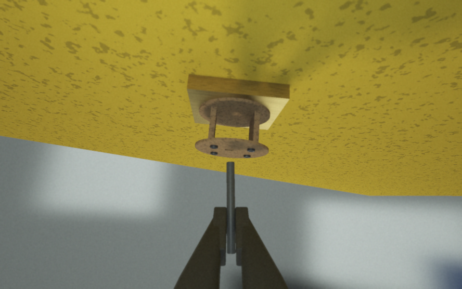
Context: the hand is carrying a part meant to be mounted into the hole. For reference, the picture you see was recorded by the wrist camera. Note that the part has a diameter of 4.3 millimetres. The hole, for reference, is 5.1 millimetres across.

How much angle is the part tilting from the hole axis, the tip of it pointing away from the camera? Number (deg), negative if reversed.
1
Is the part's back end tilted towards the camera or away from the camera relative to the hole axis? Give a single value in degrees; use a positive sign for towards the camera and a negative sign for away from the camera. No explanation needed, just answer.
1
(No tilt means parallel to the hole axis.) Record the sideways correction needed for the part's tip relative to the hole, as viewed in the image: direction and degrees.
Right, 5°
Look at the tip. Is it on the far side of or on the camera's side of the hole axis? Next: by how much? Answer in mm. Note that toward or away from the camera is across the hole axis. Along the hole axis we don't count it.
Unclear from this view: somewhere between 14.0 mm to the camera's side and 3.0 mm to the camera's side. I'd look again from closer, or from another side.
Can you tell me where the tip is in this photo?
[230, 162]
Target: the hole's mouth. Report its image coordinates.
[229, 149]
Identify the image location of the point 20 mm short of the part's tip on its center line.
[230, 200]
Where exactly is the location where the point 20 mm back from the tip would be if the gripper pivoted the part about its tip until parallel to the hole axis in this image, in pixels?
[227, 200]
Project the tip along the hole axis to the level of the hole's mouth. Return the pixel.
[231, 148]
